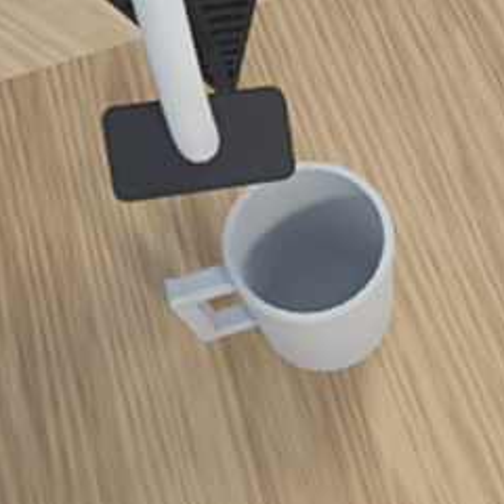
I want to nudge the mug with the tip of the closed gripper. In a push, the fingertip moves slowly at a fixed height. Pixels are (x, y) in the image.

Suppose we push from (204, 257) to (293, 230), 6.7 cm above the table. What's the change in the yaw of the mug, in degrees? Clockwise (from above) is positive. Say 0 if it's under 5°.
31
